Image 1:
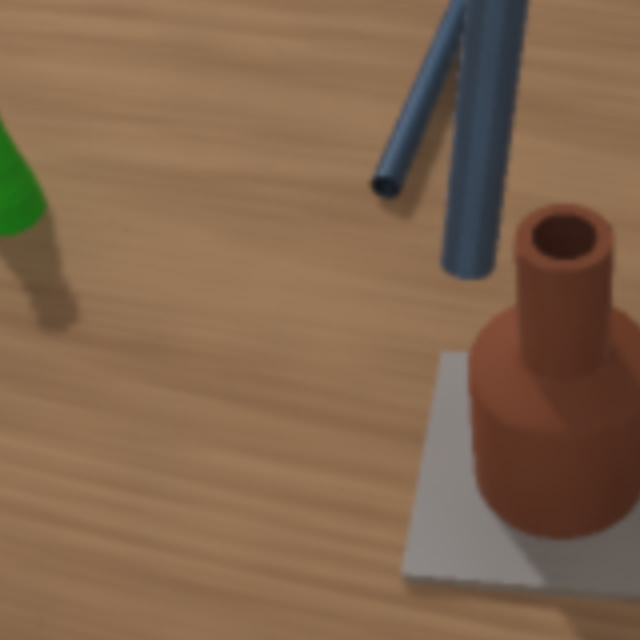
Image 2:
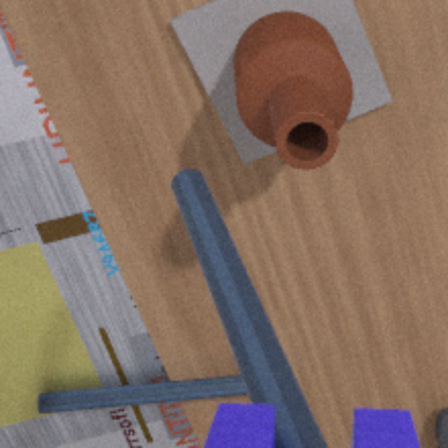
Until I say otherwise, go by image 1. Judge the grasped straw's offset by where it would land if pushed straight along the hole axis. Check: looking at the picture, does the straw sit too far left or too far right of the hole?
Too far left
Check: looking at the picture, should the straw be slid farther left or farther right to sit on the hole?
Farther right
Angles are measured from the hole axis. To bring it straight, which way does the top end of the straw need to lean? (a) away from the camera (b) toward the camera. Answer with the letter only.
b
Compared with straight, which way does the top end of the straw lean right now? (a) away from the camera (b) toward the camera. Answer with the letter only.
a
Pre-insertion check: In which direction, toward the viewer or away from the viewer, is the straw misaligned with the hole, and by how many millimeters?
Toward the viewer, 29.1 mm
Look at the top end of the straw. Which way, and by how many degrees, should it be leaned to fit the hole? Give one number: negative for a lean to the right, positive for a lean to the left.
+8°
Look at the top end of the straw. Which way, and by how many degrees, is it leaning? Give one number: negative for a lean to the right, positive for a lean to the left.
-8°
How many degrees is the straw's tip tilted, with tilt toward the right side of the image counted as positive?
-8°
